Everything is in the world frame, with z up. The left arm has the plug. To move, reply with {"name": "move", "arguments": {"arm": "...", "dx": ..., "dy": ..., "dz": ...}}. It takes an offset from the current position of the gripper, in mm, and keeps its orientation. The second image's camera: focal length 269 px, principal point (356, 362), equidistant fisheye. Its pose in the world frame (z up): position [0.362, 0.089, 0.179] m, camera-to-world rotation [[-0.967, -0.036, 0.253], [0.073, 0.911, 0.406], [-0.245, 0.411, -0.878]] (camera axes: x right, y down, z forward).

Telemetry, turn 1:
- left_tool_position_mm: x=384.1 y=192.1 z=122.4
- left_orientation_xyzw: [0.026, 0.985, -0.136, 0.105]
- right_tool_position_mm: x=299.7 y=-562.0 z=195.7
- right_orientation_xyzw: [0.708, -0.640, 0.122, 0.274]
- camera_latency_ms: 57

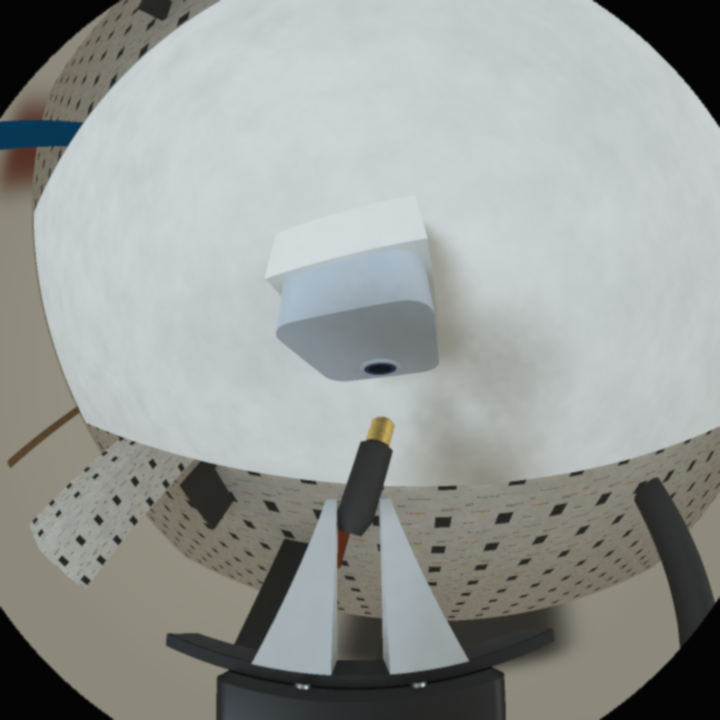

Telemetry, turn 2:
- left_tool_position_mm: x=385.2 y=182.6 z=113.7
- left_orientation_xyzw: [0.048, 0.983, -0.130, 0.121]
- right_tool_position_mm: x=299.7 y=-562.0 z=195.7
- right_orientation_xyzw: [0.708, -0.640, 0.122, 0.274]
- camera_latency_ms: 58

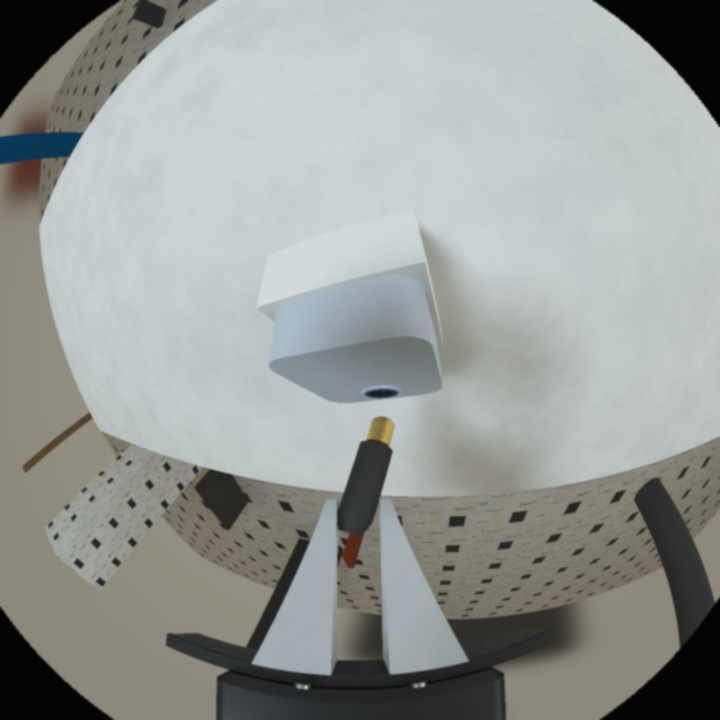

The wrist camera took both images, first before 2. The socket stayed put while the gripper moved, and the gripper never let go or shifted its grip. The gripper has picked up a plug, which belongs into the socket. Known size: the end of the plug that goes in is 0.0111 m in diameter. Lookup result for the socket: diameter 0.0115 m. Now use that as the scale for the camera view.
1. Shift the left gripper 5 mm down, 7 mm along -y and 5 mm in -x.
{"name": "move", "arguments": {"arm": "left", "dx": -5.0, "dy": -7.0, "dz": -5.0}}
